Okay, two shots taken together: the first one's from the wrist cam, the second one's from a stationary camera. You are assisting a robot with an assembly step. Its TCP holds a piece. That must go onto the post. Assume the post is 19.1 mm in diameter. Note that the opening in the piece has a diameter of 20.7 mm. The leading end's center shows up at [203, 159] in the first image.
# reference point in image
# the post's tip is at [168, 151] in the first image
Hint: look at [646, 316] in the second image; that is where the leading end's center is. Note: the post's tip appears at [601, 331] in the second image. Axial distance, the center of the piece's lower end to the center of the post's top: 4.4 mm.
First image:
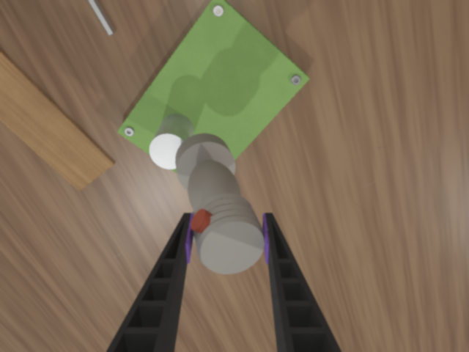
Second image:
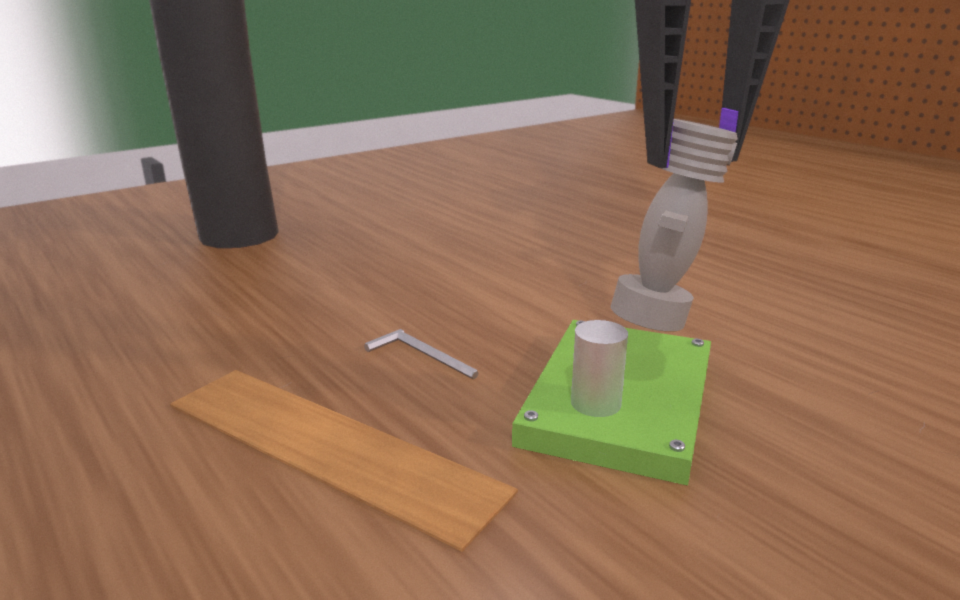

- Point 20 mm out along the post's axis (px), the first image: [161, 170]
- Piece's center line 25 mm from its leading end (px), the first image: [211, 183]
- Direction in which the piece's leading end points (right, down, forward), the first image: [-0.21, -0.46, 0.86]
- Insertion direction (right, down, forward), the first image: [0.00, -0.47, 0.88]
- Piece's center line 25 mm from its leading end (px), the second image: [666, 252]
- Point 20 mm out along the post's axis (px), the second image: [605, 281]
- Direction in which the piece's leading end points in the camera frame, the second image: [-0.20, 0.92, 0.33]
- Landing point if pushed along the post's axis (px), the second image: [645, 326]
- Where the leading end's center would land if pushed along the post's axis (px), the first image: [203, 155]

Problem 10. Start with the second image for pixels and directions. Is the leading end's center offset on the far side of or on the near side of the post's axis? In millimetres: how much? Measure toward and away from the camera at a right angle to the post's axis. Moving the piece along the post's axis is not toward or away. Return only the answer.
7.5 mm to the far side

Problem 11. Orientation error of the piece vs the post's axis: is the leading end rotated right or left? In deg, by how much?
10.2° left

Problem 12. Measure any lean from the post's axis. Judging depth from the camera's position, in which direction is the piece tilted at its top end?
Away from the camera's position

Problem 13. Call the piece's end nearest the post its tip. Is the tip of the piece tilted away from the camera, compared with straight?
No
